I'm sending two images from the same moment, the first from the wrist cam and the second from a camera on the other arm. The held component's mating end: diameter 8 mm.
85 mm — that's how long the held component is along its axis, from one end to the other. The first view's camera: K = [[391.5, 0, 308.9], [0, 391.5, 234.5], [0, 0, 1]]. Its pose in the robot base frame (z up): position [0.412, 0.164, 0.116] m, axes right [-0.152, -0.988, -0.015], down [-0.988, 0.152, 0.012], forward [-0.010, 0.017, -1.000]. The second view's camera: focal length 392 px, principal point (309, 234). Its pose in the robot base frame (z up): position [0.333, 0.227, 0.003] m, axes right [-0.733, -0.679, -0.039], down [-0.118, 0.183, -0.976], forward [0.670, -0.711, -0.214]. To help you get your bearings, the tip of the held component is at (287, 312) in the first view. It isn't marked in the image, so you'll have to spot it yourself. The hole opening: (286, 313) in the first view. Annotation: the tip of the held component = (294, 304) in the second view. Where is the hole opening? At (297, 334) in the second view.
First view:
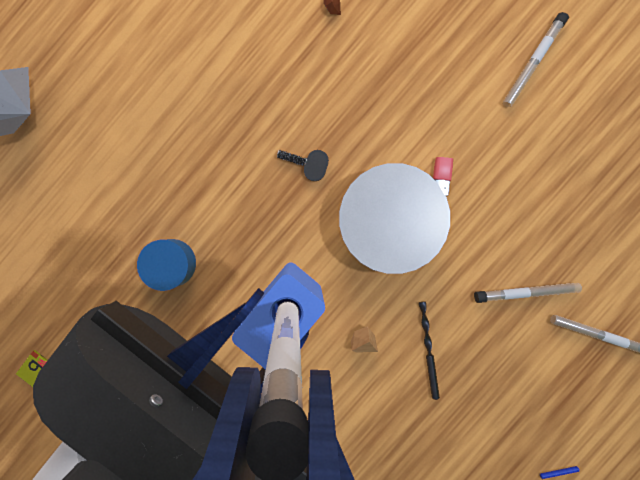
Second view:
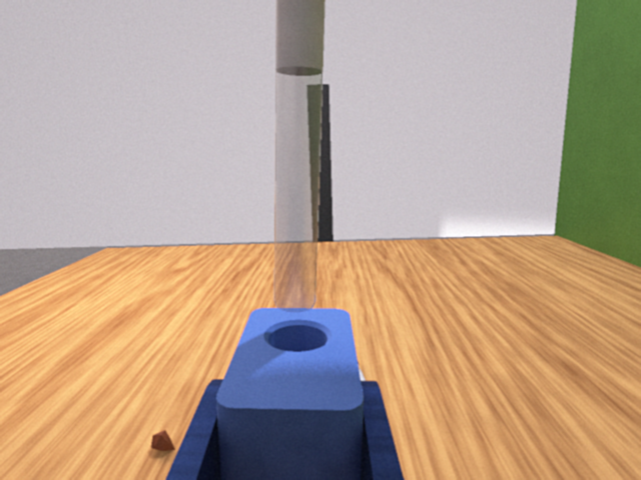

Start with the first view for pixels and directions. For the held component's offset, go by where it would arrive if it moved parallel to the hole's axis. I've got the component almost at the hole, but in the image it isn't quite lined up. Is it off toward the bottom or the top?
top

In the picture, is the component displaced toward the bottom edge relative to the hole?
No

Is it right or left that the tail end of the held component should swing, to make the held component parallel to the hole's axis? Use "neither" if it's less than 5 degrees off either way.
neither

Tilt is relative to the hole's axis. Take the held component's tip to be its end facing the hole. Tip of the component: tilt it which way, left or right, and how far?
2° to the right

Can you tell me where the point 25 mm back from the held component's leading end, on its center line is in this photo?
(286, 332)

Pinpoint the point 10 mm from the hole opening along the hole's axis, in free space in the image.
(285, 320)

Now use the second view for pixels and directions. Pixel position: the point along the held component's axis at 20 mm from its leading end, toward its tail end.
(296, 201)

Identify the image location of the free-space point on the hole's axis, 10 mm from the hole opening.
(297, 284)

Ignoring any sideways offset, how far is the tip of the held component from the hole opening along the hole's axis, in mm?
5 mm

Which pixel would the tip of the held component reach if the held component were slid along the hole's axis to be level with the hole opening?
(295, 329)

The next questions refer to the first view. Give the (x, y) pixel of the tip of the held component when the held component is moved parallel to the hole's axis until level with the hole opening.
(288, 309)
